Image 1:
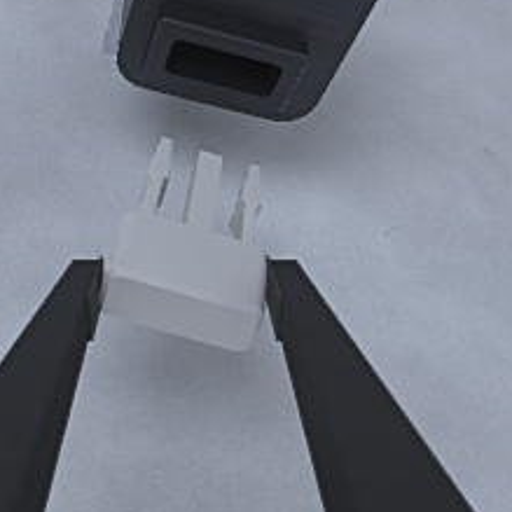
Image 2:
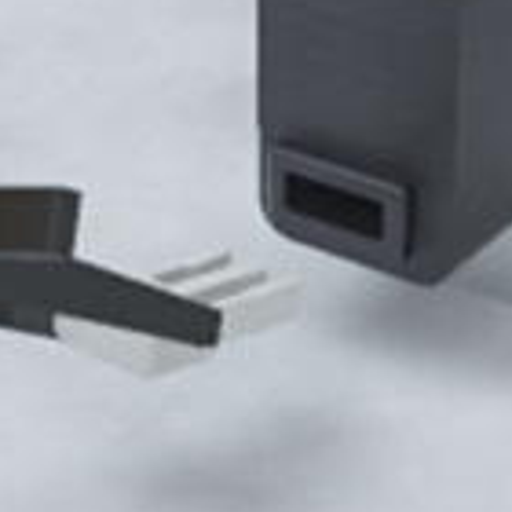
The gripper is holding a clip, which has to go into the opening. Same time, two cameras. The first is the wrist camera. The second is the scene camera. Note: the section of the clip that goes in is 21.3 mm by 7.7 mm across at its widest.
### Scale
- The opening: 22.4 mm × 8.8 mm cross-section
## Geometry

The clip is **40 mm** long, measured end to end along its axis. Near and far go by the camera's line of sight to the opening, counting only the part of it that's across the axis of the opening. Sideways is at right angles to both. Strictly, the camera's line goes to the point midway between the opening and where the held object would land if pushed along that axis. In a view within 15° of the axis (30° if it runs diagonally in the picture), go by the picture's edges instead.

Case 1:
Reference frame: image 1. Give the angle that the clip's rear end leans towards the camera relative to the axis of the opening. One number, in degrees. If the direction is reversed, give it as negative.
14
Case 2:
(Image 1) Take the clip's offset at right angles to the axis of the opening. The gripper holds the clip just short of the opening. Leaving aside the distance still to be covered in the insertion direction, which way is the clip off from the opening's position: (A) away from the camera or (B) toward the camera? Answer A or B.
A
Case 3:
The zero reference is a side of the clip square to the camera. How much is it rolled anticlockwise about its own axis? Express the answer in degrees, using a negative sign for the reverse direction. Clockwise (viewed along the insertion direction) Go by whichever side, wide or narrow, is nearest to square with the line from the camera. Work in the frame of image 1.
-8
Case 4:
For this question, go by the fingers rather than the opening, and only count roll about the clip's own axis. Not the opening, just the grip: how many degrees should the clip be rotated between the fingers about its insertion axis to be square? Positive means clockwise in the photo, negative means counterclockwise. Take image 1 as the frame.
-16°
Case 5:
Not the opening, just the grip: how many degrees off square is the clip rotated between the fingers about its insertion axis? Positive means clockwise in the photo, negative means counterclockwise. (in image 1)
16°
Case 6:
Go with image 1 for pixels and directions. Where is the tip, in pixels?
[206, 168]
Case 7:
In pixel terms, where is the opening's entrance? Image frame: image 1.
[223, 69]
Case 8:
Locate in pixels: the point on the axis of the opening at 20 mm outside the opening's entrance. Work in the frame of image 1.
[221, 144]
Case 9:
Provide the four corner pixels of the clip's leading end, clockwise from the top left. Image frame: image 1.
[161, 136], [261, 167], [248, 198], [151, 169]
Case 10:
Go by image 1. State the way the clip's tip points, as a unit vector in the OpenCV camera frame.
[0.12, -0.66, 0.74]
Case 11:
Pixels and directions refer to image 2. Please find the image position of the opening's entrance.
[333, 206]
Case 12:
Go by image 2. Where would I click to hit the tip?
[260, 282]
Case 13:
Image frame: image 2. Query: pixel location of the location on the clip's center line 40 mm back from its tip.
[102, 333]
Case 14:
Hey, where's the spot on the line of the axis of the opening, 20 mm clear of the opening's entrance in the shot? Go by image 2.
[269, 255]
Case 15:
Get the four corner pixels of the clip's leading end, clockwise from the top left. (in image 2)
[223, 246], [301, 279], [296, 319], [219, 285]
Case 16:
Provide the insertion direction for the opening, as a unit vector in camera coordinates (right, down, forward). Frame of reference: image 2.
[0.67, -0.52, 0.53]
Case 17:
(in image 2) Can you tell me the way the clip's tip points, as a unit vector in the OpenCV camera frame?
[0.77, -0.29, 0.57]
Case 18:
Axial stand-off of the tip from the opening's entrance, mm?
21.3 mm
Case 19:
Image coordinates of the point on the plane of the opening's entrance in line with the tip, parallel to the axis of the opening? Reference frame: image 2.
[328, 230]
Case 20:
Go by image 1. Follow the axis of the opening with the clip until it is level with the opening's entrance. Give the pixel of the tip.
[209, 88]
